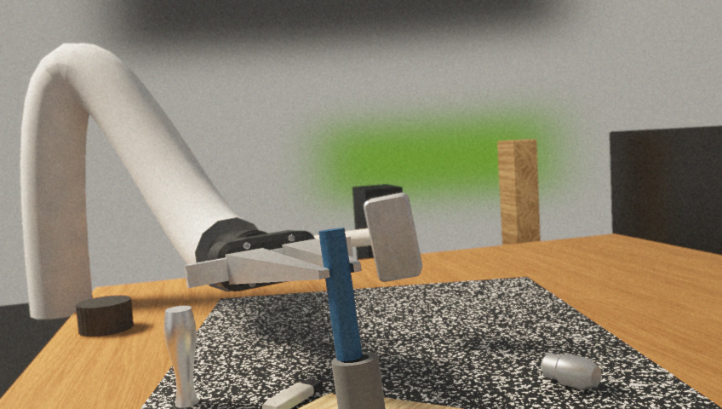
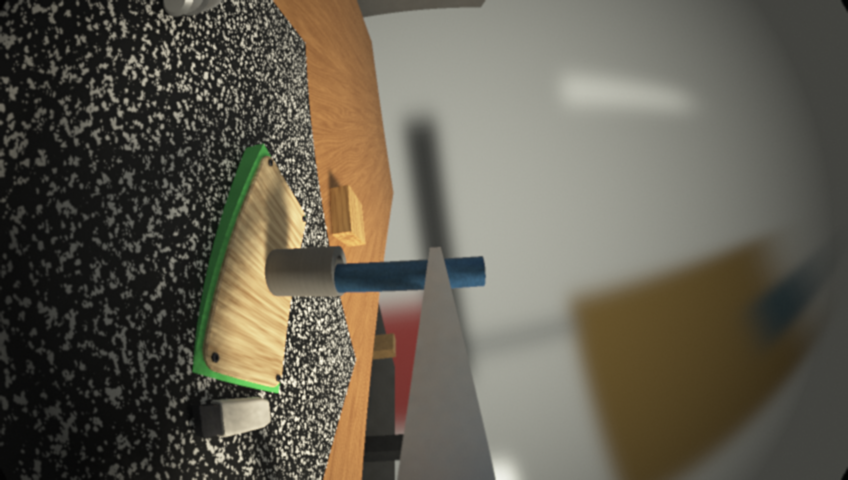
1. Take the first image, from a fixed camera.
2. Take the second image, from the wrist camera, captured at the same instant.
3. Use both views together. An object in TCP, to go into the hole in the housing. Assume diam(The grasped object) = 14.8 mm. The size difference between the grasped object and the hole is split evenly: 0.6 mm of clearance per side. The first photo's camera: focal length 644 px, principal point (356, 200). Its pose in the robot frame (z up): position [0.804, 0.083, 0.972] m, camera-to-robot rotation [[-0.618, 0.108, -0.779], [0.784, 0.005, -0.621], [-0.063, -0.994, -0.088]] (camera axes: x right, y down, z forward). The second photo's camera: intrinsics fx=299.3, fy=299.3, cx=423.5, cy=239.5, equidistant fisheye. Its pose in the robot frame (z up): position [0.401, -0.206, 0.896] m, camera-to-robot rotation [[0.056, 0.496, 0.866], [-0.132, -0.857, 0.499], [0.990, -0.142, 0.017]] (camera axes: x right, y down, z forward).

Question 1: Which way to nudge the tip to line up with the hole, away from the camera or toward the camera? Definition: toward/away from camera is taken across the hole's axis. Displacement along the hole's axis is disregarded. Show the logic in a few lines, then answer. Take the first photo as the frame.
The first photo: tip at (349, 357), hole at (354, 358)
The second photo: tip at (338, 278), hole at (340, 270)
Let g be the gap along the axis, d the offset away from the first photo's camera, and s the offset to the right in the first photo
s ≈ -2.7 mm
In the first photo it looks 1.1 mm out along the axis: 0.97 g + 0.26 d = 1.1
In the second photo it looks -0.8 mm out along the axis: 0.95 g - 0.3 d - 0.09 s = -0.8
Solving: g = 0.1 mm, d = 3.8 mm
=> Toward

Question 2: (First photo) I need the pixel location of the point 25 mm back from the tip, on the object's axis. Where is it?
(343, 313)

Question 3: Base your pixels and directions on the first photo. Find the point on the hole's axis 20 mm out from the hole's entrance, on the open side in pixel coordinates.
(349, 323)

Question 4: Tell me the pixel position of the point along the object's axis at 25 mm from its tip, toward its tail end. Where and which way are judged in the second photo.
(387, 276)

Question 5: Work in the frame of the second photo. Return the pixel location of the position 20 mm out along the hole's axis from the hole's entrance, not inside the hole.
(377, 269)

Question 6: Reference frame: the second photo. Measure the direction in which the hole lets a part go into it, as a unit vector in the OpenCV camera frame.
[-1.00, 0.06, 0.04]

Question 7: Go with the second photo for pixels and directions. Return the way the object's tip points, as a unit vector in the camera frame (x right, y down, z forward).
[-1.00, 0.06, 0.04]

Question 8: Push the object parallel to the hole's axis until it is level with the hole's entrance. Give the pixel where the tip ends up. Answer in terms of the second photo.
(338, 278)

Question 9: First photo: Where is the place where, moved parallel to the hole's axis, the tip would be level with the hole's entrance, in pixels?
(349, 357)

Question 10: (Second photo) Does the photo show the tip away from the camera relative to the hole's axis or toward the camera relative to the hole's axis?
Toward
